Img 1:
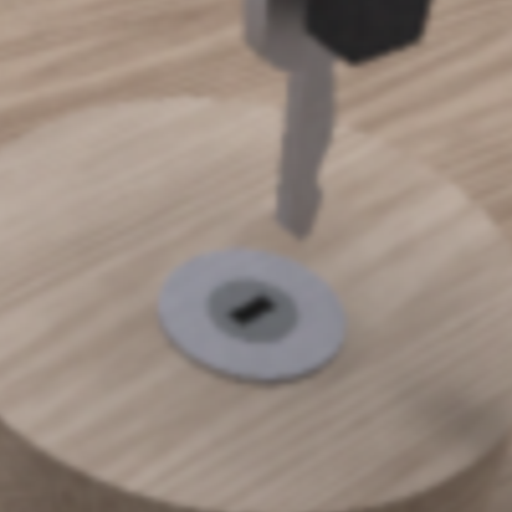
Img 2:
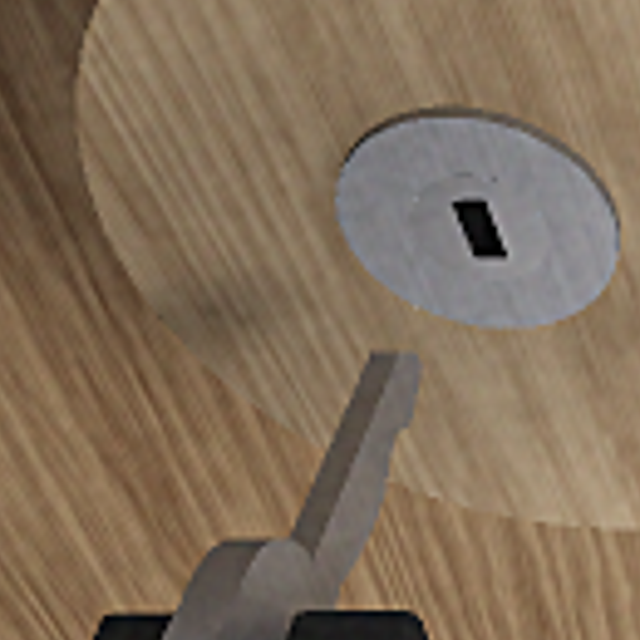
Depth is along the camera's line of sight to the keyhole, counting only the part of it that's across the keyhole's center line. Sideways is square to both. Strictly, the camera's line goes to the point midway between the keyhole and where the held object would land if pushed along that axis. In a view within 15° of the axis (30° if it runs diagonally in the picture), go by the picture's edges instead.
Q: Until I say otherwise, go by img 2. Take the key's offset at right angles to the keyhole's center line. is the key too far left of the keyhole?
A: yes
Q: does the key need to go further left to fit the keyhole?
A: no
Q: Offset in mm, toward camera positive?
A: -2.6 mm
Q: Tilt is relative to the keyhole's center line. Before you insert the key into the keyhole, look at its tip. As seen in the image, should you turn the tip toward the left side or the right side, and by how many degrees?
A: The left side, 4 degrees
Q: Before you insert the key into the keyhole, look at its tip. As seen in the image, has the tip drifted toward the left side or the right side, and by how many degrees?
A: The right side, 4 degrees
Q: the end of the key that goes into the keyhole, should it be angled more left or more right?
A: left
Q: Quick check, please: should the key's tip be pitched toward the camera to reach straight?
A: Yes
